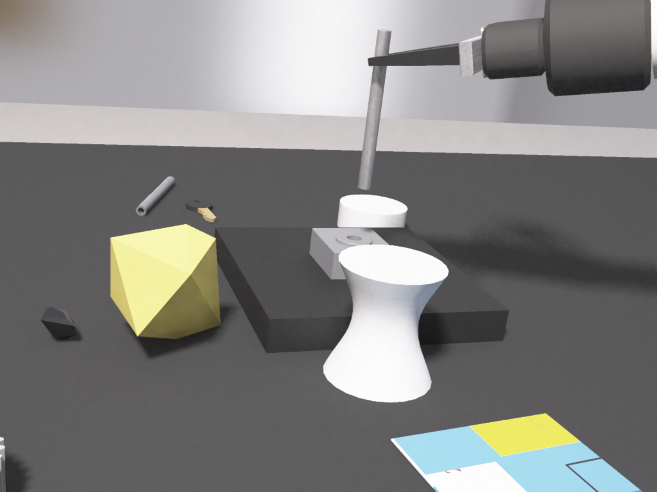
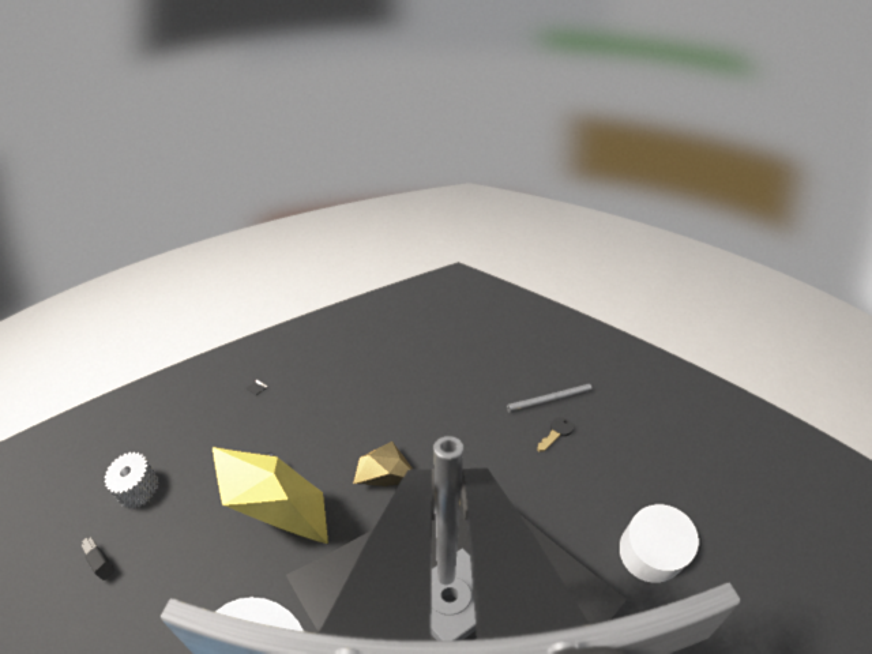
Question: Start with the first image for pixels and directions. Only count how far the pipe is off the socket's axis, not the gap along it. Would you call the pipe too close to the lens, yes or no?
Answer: Yes
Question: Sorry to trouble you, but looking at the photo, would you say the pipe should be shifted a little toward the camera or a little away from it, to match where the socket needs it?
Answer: away
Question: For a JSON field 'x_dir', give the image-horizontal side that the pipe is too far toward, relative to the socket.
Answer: right
